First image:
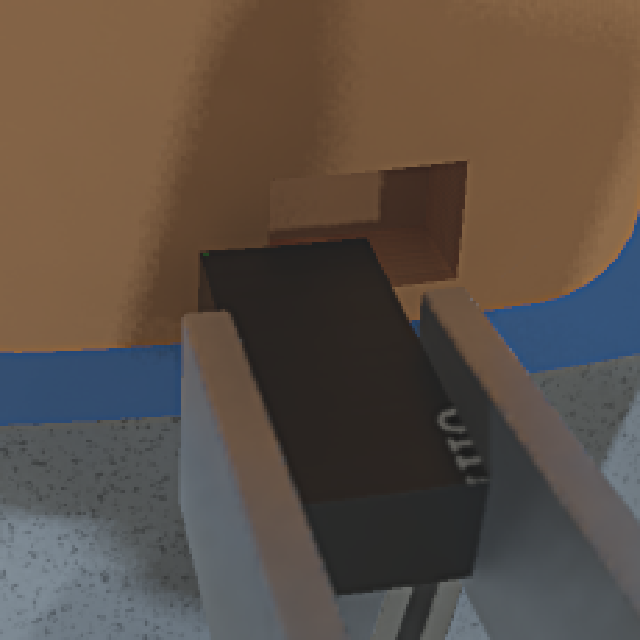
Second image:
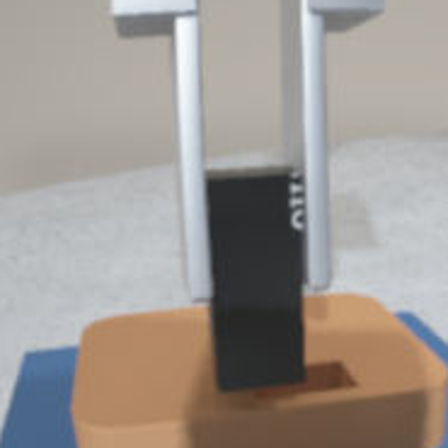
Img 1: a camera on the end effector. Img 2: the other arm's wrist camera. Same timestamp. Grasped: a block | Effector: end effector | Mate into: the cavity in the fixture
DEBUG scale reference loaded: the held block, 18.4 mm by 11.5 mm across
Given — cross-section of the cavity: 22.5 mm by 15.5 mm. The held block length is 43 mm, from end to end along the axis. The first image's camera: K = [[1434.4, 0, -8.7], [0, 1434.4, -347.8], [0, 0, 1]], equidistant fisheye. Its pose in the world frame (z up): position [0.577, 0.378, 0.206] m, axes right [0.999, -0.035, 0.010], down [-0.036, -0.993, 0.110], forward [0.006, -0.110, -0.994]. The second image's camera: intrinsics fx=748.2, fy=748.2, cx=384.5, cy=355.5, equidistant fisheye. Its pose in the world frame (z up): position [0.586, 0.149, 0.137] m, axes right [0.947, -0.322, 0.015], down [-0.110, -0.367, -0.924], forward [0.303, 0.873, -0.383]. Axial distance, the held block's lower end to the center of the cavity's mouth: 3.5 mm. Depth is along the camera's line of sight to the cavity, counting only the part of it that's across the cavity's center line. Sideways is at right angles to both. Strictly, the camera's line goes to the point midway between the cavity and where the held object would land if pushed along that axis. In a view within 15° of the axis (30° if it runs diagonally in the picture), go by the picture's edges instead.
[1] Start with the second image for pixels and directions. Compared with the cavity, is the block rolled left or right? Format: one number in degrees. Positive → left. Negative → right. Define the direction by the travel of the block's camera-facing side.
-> 0

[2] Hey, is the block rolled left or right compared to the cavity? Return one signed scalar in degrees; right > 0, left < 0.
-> 0

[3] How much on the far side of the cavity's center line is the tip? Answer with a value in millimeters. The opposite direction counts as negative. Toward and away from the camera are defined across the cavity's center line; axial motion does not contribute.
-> -6.0

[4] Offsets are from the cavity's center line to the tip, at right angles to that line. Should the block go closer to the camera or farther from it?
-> Farther

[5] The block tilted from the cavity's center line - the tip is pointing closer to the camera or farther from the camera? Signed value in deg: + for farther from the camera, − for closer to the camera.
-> 0
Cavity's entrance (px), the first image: (367,232)
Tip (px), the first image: (281,289)
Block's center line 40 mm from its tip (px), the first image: (367,520)
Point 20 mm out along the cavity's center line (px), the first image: (416,326)
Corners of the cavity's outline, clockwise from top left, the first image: (270,180), (468,160), (456,279), (265,300)
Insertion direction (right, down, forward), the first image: [-0.01, -0.11, 0.99]
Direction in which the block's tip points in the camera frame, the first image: [-0.01, -0.11, 0.99]
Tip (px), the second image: (257,377)
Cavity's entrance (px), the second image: (301,379)
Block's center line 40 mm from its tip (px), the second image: (249,189)
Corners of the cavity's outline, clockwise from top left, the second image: (245,371), (340,360), (360,387), (257,400)
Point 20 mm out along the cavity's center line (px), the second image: (298,292)
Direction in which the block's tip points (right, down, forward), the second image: [-0.01, 0.92, 0.38]
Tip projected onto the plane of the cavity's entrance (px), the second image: (258,392)
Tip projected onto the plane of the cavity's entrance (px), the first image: (275,273)

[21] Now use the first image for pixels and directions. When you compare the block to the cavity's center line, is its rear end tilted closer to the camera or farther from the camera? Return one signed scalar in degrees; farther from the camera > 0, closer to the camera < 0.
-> 0
